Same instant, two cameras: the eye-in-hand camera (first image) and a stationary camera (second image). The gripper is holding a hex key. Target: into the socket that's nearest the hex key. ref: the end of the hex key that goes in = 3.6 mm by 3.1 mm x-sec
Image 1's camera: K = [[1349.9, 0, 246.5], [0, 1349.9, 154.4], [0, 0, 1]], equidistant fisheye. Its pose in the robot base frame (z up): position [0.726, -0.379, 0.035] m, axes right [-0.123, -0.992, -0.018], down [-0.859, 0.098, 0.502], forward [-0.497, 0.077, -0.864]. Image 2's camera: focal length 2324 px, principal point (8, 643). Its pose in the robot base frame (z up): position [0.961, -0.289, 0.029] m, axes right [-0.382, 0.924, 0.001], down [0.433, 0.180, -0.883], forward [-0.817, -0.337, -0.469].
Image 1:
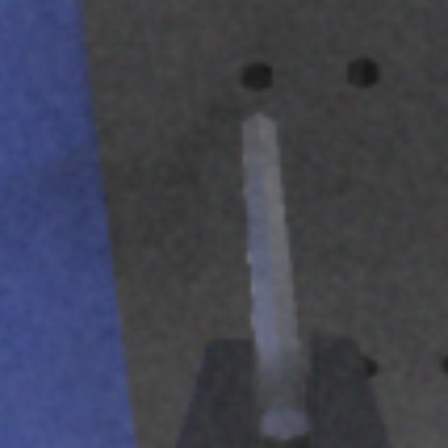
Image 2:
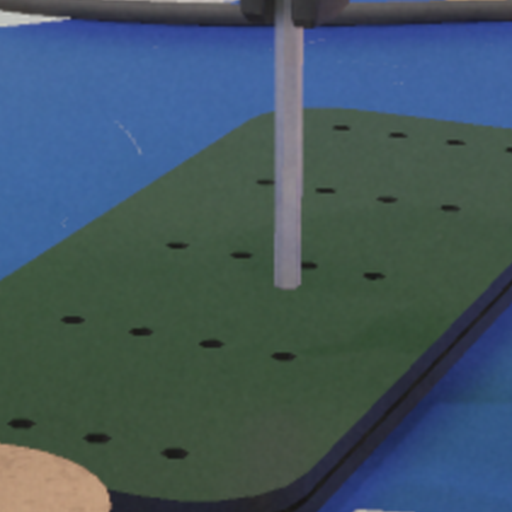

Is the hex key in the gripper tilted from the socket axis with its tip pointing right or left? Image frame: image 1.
Left

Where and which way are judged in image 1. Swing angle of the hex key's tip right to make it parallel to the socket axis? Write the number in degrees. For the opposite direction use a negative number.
3

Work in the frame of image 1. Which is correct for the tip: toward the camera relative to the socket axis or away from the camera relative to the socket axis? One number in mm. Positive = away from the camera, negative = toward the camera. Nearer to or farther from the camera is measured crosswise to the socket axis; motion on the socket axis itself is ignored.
0.5

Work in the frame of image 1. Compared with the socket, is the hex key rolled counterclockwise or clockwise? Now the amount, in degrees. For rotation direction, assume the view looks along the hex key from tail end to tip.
Can't tell exactly from this view: somewhere between 11° clockwise and 20° counterclockwise. I'd look again from closer, or from another side.

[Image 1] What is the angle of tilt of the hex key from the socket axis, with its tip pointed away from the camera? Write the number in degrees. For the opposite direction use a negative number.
0
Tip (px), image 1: (258, 129)
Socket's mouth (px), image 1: (256, 76)
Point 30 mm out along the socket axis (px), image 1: (252, 241)
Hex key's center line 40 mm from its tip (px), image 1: (281, 402)
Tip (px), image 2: (287, 286)
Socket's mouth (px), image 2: (283, 356)
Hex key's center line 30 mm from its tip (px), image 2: (289, 68)
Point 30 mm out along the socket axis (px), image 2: (296, 145)
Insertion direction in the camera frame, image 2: [0.00, 0.88, 0.47]
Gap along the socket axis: 10.0 mm
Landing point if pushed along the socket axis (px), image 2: (283, 354)
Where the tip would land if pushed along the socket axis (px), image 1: (259, 81)
